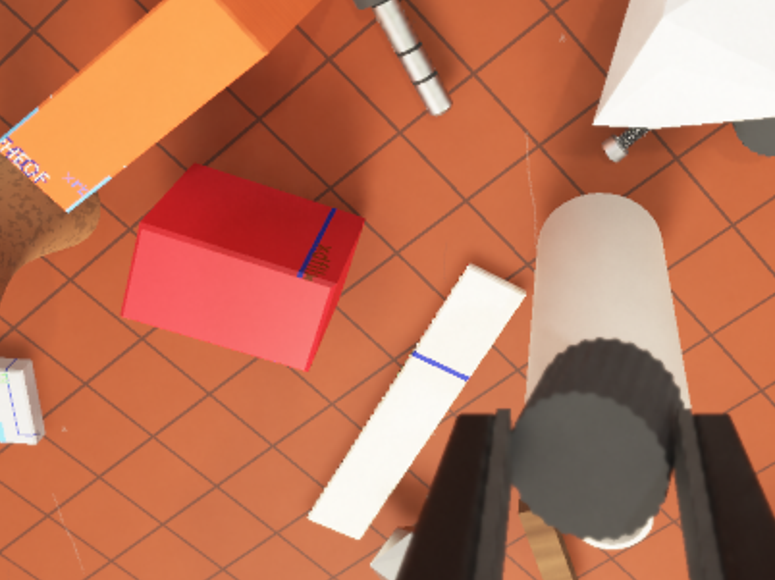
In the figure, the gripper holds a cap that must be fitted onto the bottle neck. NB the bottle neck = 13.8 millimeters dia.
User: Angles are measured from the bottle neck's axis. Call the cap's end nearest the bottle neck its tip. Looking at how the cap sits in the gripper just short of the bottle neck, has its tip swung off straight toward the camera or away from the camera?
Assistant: Its tip has swung 11° away from the camera.
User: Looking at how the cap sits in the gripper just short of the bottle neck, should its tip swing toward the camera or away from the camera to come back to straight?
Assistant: Its tip should swing 11° toward the camera.
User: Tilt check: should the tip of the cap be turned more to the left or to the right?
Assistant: left
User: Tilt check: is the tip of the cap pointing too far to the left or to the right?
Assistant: right
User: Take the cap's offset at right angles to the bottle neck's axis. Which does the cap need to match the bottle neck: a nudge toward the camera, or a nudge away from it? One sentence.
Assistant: It needs a nudge away from the camera.
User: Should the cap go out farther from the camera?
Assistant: Yes
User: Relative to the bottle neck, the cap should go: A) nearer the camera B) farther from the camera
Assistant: B
